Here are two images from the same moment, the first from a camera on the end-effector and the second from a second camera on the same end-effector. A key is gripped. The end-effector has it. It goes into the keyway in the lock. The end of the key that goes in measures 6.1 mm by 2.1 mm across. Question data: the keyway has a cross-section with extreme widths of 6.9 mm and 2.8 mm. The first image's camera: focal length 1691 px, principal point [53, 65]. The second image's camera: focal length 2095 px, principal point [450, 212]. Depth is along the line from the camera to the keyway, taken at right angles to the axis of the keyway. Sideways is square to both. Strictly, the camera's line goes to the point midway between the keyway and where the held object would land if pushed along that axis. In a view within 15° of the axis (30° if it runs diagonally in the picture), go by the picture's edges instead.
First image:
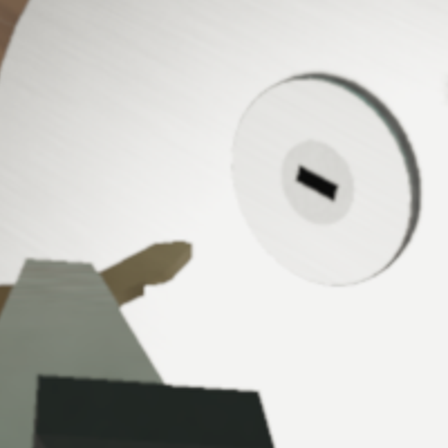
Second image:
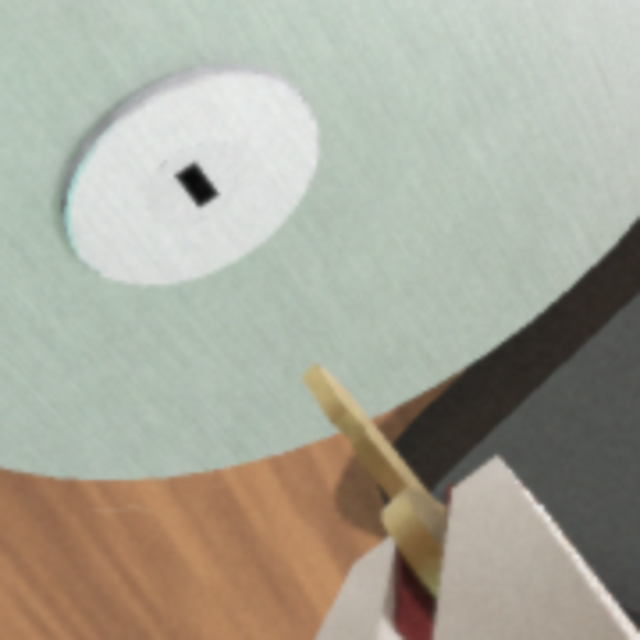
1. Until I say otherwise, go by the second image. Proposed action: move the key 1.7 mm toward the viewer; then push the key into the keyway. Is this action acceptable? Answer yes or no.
No. That move goes the wrong way. Swing the key's tail end 4.6° to the left, pivoting on its tip. Twist it 11.4° clockwise, as seen from its tail end. Shift the key 1.7 mm away from the viewer. Then guide it straight in.

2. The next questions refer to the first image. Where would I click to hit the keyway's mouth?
[316, 183]

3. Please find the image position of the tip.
[188, 248]

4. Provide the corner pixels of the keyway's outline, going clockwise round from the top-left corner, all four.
[299, 163], [339, 185], [334, 202], [294, 181]

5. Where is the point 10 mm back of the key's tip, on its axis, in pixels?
[136, 276]

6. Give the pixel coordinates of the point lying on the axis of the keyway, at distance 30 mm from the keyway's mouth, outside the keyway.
[183, 241]

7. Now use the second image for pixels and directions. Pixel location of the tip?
[313, 373]

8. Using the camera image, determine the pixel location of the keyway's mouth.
[197, 184]

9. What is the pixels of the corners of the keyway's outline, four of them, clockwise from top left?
[173, 175], [195, 160], [220, 194], [198, 208]

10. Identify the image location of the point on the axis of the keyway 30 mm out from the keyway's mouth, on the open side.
[315, 372]

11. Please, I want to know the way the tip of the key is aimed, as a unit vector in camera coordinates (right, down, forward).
[-0.54, -0.59, 0.60]

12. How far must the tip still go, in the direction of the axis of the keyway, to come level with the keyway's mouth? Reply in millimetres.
31.1 mm

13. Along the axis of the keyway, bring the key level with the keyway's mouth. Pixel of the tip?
[189, 177]

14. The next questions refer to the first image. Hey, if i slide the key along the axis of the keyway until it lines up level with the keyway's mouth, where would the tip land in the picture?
[327, 187]

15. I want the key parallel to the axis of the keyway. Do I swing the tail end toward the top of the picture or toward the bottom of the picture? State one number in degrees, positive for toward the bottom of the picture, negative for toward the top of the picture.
-3.2

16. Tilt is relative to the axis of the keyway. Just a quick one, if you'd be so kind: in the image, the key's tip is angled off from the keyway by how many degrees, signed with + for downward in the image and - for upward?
-3.2°

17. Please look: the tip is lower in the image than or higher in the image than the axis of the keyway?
lower
